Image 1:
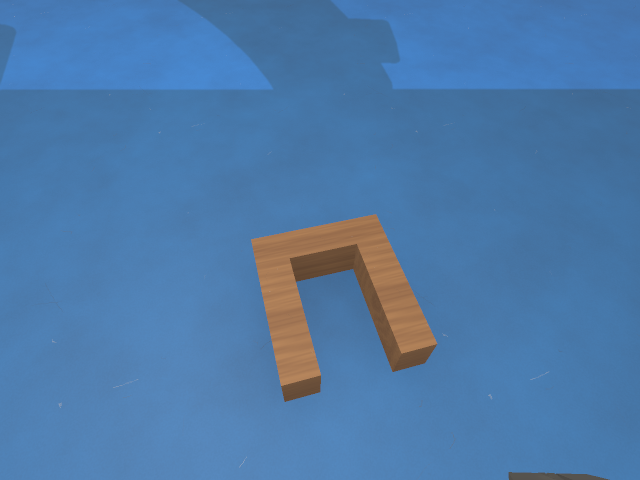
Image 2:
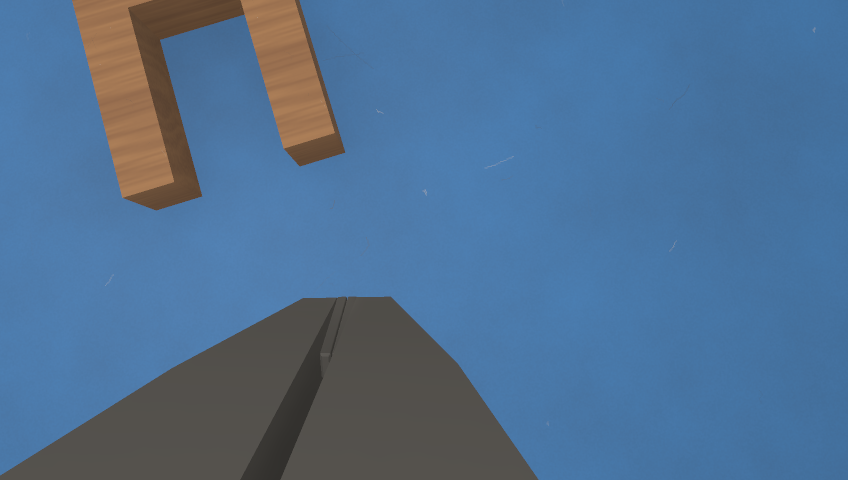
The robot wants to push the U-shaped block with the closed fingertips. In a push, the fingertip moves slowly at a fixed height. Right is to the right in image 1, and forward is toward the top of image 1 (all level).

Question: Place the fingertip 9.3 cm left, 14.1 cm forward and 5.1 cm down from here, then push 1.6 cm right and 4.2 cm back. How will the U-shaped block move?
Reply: It slides, and turns counterclockwise by about 15° (seen from above).
